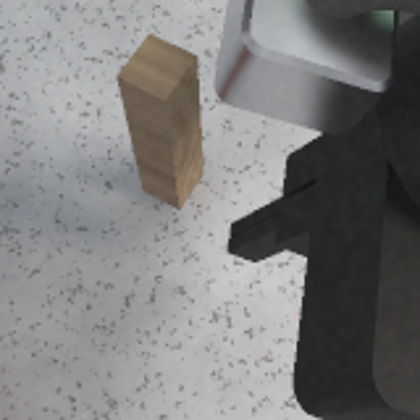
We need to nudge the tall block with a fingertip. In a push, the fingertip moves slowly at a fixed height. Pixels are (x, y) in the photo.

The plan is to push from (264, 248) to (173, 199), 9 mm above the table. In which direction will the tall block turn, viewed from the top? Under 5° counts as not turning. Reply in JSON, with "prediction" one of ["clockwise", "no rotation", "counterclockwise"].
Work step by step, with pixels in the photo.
In the photo, it goes mostly left.
The center of mass is at (166, 132). Projected to the push's height, it's at (172, 174).
The push's line passes below the center of mass.
Pushing left, below the center of mass, turns it clockwise.
Answer: {"prediction": "clockwise"}
